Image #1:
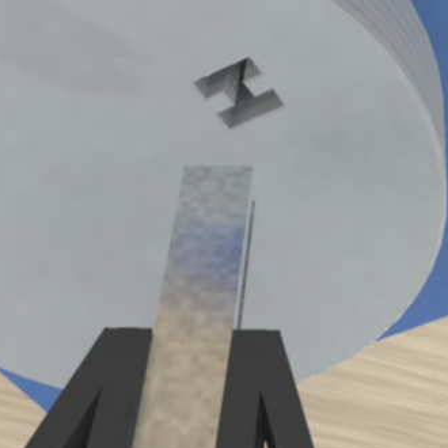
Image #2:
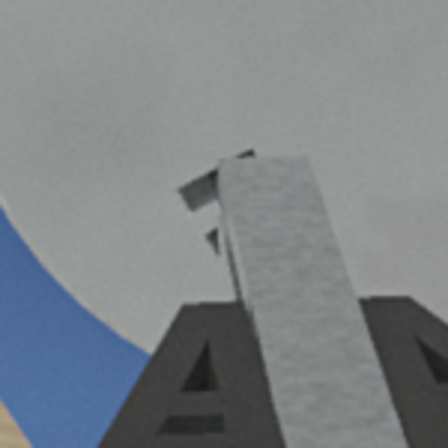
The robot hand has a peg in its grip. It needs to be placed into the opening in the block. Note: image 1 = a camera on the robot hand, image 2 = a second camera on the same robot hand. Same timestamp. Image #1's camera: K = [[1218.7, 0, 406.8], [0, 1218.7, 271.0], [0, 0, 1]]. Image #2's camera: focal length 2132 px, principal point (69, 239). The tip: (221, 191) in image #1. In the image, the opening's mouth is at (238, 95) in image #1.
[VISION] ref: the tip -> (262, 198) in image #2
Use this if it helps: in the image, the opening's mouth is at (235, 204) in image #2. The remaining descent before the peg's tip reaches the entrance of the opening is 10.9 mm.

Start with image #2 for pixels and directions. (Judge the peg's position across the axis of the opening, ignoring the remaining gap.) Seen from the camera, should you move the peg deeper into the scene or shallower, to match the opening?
Deeper

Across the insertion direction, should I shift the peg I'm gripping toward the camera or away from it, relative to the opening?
I should shift it away from the camera.

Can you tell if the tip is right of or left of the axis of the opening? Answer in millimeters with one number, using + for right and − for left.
2.3

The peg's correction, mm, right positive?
-2.3 mm

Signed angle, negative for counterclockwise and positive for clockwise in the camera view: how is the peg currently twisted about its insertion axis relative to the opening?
29°

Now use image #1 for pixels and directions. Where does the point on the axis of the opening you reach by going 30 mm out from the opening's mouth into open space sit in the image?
(208, 289)

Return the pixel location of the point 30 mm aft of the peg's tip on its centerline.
(188, 411)

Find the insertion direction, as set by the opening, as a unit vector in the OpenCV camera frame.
[-0.01, -0.70, 0.71]

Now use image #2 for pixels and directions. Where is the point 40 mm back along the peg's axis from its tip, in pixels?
(325, 432)

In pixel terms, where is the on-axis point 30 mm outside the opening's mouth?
(273, 353)

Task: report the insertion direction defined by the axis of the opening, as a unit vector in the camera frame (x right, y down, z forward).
[-0.02, -0.37, 0.93]

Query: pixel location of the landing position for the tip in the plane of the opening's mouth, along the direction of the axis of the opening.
(249, 152)

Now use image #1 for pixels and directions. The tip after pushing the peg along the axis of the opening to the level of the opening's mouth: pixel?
(231, 128)
